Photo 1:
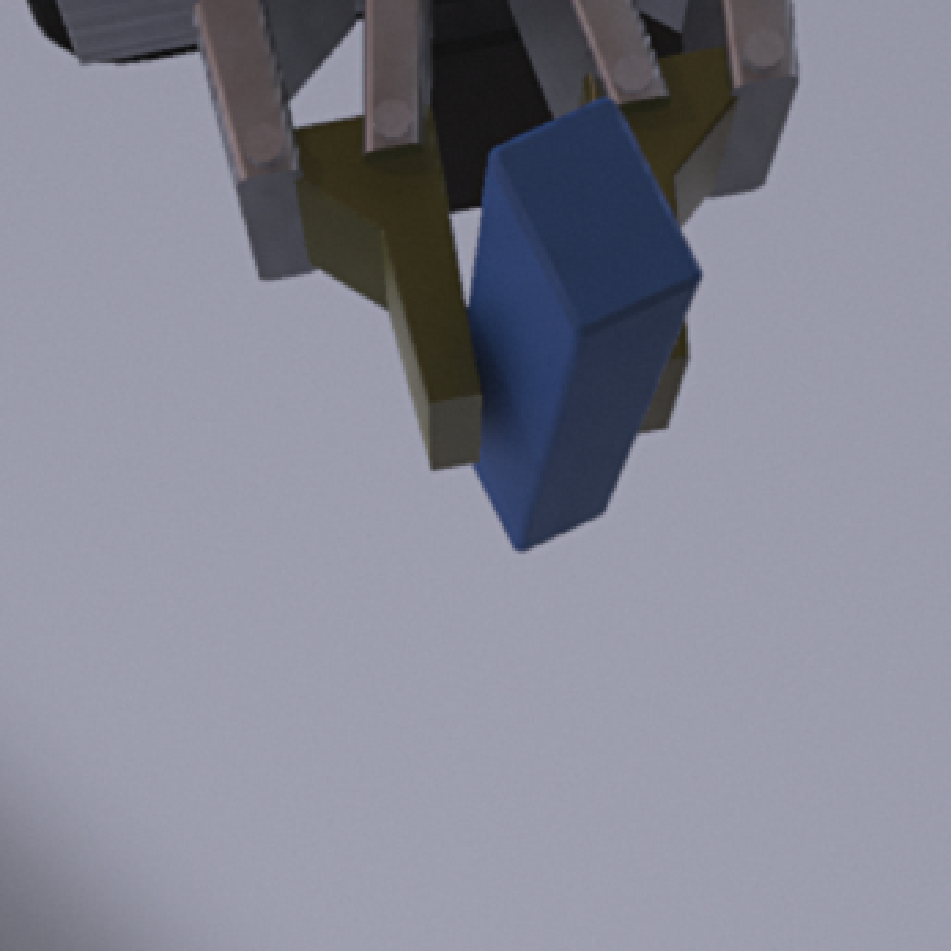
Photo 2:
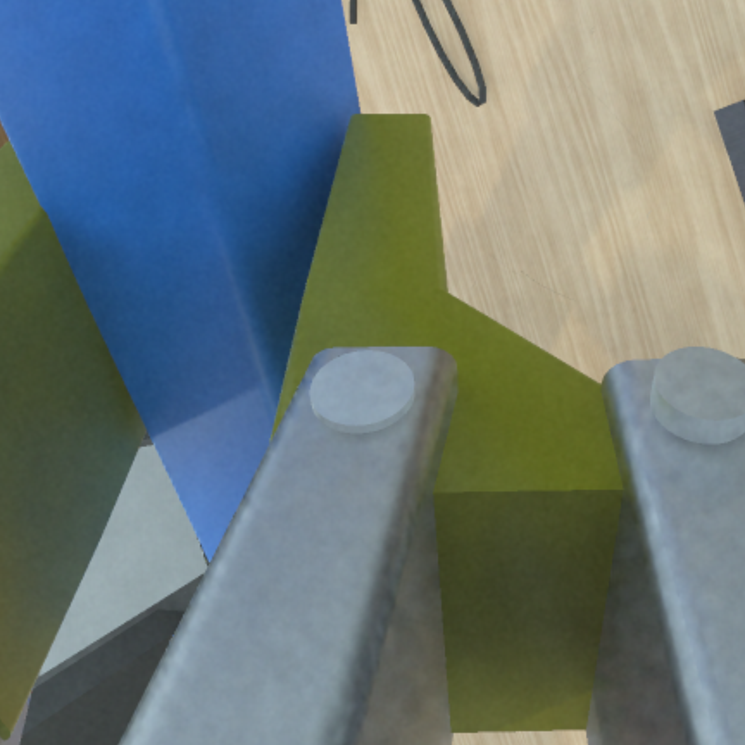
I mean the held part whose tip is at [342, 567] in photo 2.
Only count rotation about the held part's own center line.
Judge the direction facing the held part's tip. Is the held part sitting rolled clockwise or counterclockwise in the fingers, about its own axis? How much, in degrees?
16° counterclockwise
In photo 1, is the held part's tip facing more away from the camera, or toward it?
toward
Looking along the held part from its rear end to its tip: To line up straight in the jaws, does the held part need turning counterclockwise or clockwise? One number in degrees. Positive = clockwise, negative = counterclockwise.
-16
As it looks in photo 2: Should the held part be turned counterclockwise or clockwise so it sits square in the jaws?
counterclockwise
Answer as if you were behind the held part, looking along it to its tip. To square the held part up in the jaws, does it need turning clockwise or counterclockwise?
counterclockwise
